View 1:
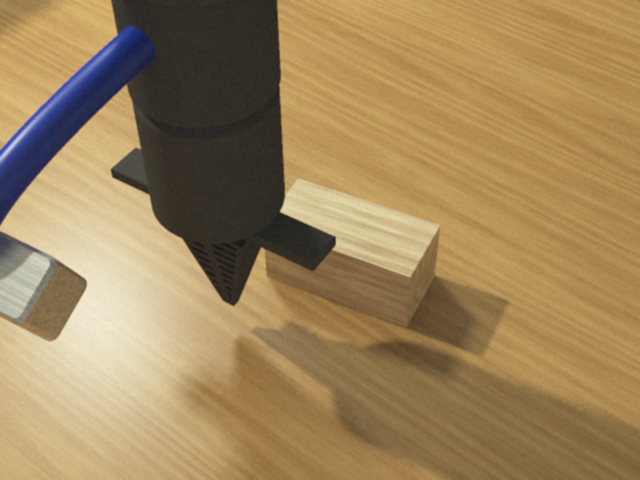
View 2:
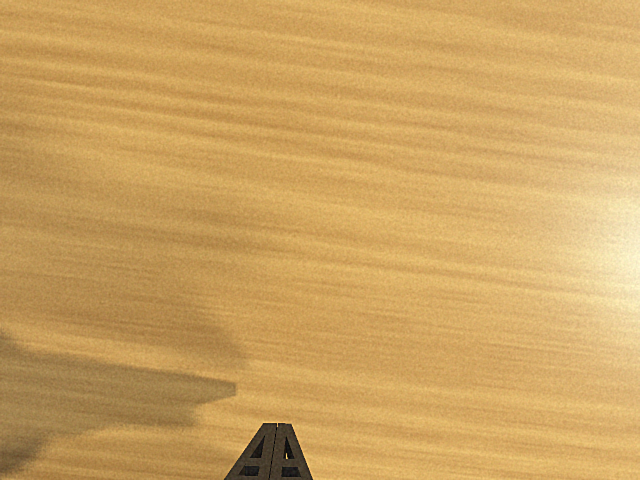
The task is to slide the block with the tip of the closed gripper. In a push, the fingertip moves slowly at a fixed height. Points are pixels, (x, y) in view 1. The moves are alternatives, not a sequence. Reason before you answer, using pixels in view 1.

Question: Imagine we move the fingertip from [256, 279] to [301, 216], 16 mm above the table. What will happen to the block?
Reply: Center of mass: [351, 251]
Looking along the push, its line passes 33 mm left of the center of mass.
Pushing on the left turns it clockwise.
Answer: It slides, and turns clockwise by about 40° (seen from above).

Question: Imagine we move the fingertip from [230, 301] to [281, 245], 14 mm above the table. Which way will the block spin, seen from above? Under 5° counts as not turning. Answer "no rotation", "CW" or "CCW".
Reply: Center of mass: [351, 251]
Looking along the push, its line passes 33 mm left of the center of mass.
Pushing on the left turns it clockwise.
Answer: CW

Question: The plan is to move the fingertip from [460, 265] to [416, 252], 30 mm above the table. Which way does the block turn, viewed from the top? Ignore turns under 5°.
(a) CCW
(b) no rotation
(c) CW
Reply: Center of mass: [351, 251]
The line of the push goes through the center of mass.
That leaves almost no lever to turn it.
Answer: b
